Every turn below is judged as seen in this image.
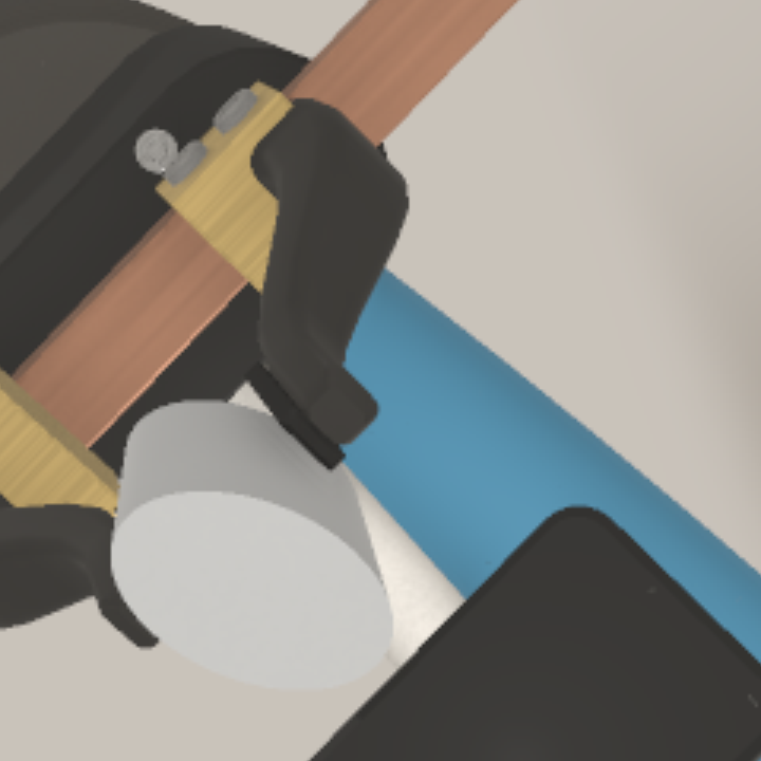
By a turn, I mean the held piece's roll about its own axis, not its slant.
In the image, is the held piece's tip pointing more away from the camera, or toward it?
toward

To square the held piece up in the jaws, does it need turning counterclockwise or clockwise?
clockwise

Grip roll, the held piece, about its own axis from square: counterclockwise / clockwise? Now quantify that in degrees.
counterclockwise, 20°
